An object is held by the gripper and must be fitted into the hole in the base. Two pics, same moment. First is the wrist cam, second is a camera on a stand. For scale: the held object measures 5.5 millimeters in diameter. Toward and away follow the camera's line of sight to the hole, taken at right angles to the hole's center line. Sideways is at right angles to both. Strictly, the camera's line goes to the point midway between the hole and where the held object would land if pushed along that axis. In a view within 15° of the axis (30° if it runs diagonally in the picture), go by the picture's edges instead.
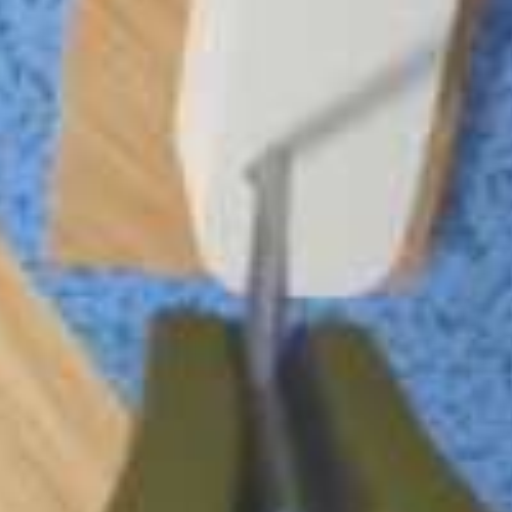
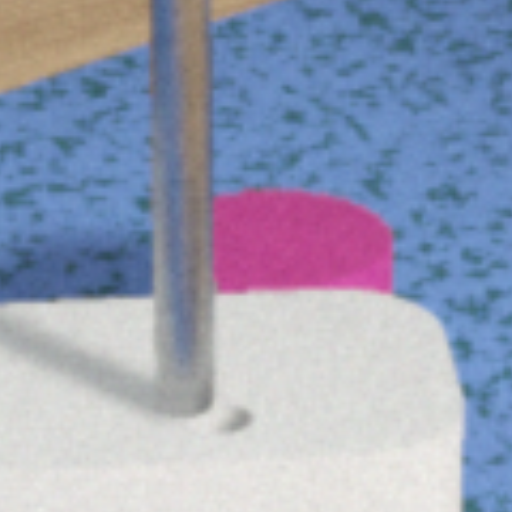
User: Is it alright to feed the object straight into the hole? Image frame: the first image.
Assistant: No. Tilt the object's back end 9° to the right and 6° further from the camera, pivoting on its tip. Shift the object 2.4 mm to the left and 2.3 mm further from the camera. Then slide it straight in.

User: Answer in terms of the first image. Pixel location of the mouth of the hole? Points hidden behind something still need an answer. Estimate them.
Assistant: (263, 173)

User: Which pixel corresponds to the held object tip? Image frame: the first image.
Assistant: (274, 161)

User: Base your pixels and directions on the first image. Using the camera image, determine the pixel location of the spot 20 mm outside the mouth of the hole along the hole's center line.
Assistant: (285, 235)

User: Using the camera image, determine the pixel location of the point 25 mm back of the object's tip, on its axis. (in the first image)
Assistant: (270, 232)

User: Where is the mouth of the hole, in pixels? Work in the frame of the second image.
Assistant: (220, 418)

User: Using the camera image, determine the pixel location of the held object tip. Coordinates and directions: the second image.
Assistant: (185, 399)

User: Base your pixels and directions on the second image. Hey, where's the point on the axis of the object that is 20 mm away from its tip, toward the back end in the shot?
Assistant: (183, 222)

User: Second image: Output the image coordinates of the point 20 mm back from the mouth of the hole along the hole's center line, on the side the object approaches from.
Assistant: (220, 220)

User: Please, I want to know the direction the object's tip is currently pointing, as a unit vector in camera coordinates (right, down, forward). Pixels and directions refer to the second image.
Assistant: [-0.04, 0.87, 0.49]

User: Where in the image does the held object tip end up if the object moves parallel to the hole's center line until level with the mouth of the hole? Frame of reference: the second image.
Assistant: (185, 415)

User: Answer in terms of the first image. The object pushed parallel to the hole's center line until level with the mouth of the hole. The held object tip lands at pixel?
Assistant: (273, 156)

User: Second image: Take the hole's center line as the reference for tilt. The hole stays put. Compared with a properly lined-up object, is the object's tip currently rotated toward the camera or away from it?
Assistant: The tip is rotated 11° away from the camera.

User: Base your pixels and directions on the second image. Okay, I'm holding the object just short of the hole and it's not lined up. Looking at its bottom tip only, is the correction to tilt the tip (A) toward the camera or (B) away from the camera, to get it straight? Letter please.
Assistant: A

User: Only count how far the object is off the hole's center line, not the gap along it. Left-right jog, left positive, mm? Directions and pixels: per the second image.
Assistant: -3.2 mm

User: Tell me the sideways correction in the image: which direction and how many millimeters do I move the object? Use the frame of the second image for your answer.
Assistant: Right, 3.2 mm
